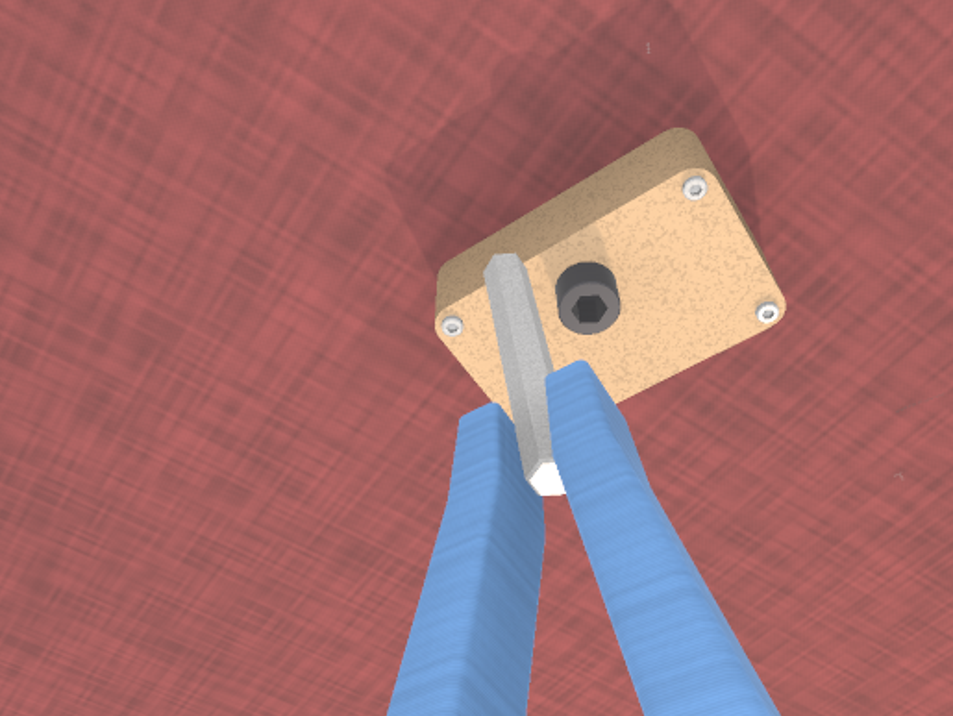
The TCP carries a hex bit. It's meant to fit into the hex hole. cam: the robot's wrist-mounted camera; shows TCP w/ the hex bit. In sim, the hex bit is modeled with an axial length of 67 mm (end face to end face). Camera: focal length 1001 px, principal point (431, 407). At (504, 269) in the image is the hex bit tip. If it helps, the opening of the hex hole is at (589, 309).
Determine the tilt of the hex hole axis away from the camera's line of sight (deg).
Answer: 32.5
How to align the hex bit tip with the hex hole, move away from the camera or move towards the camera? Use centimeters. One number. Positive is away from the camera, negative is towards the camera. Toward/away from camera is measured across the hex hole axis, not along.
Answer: +3.7
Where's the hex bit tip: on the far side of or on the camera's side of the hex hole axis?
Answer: Camera's side
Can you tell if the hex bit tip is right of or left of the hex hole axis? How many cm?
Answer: 1.8 cm left
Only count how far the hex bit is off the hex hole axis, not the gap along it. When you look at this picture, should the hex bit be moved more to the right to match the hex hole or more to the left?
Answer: right
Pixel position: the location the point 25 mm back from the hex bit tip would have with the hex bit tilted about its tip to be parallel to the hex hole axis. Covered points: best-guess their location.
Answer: (507, 334)
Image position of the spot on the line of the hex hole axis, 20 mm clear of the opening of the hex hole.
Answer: (596, 352)
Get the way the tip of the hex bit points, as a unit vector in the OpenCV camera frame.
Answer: [-0.06, -0.61, 0.79]
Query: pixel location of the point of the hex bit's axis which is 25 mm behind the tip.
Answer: (520, 334)
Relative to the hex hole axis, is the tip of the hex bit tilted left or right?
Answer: Left
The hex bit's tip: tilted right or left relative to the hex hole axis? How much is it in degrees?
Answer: 5.4 deg left
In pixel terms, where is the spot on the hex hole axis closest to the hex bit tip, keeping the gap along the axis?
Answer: (604, 398)
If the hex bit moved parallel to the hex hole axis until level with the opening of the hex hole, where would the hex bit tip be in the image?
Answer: (501, 189)
